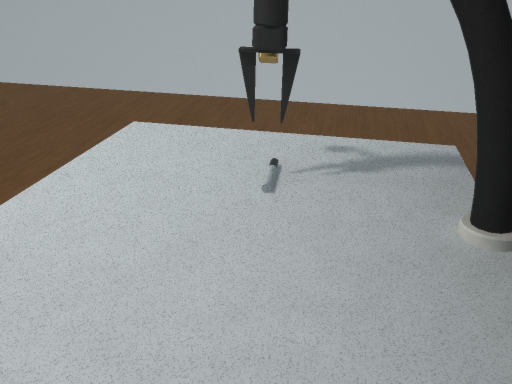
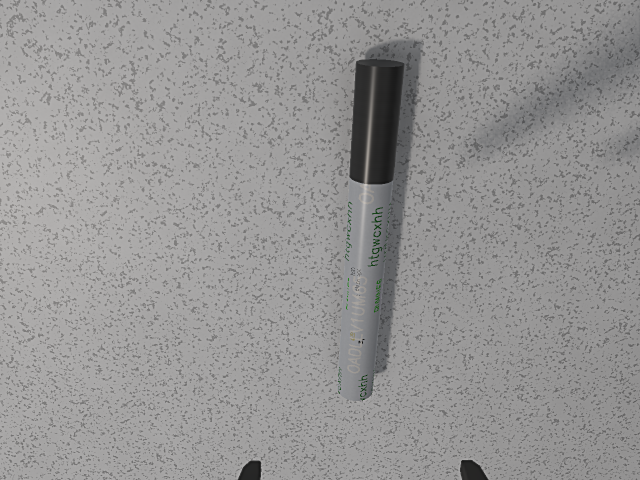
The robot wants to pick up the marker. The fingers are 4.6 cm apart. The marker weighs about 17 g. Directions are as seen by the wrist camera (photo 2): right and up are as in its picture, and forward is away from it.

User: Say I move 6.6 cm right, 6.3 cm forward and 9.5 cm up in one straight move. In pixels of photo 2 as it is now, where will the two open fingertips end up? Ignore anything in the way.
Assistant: (470, 115) and (603, 115)

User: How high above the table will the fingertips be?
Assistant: 0.8 cm

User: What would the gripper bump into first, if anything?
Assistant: Nothing

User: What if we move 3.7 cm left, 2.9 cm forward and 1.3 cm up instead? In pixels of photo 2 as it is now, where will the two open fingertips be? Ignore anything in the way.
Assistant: (141, 377) and (303, 377)

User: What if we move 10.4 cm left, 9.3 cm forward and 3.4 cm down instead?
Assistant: (27, 455) and (142, 454)

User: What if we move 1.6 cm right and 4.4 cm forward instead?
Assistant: (328, 407) and (476, 407)

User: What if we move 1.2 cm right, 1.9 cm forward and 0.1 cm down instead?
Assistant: (312, 438) and (485, 437)
